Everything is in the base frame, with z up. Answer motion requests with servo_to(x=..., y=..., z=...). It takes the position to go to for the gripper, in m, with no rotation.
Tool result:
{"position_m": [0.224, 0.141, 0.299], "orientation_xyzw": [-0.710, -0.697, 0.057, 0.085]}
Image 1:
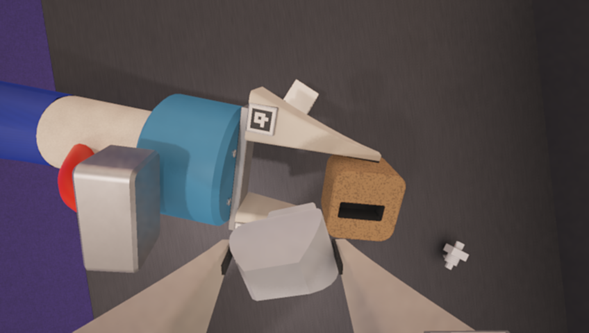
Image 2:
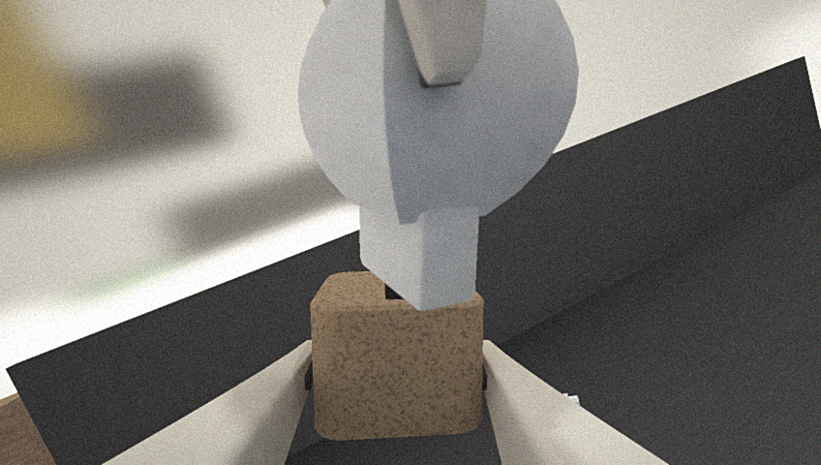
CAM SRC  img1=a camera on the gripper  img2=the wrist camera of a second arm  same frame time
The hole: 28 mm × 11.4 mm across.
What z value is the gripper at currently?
0.299
